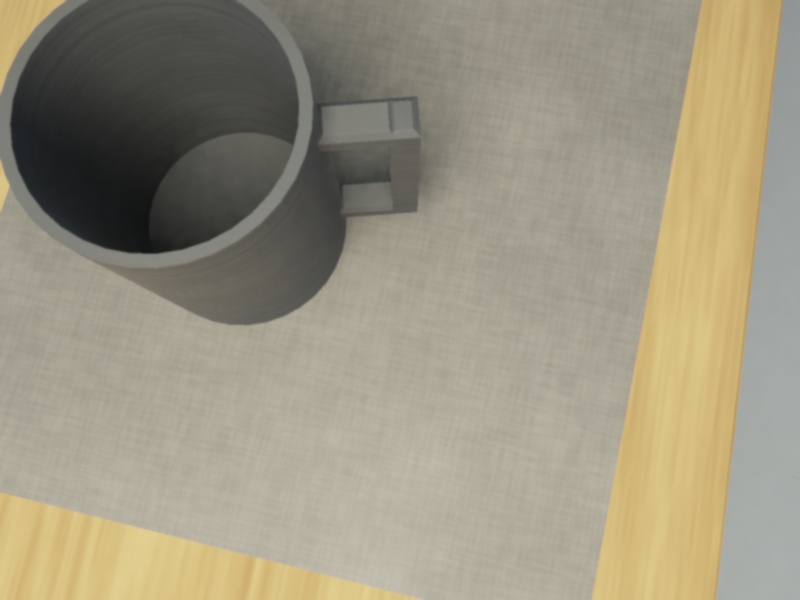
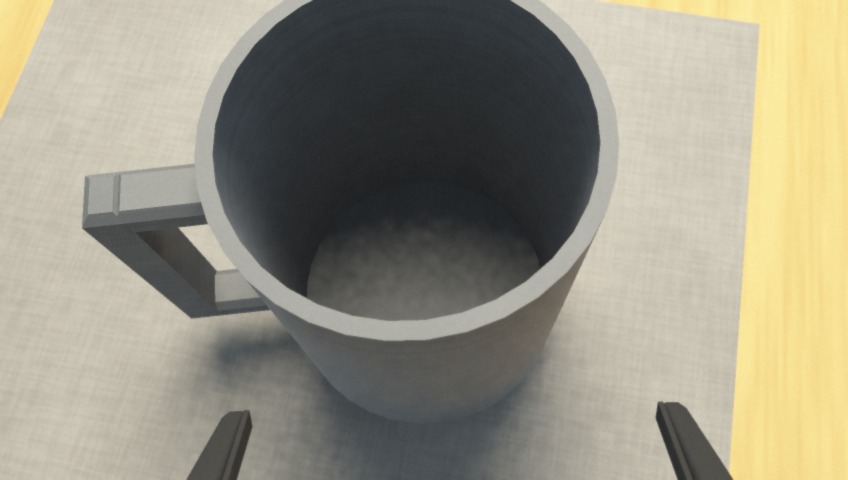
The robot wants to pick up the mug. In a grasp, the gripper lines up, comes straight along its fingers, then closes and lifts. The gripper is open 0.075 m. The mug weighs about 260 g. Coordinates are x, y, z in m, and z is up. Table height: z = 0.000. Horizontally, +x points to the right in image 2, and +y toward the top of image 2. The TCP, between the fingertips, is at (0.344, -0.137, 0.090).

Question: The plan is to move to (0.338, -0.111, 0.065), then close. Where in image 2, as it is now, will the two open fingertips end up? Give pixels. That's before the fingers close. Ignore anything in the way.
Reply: (262, 320) and (591, 312)

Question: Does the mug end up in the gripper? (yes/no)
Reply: no

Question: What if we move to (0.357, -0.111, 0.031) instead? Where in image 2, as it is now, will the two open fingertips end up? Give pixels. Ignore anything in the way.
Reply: (360, 351) and (642, 345)

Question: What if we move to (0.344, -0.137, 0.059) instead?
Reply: (285, 437) and (622, 430)

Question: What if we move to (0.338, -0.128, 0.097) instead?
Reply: (210, 365) and (626, 356)

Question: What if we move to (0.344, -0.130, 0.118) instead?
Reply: (210, 347) and (695, 336)

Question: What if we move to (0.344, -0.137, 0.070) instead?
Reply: (274, 431) and (633, 423)

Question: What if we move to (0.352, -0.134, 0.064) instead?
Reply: (315, 423) and (661, 416)
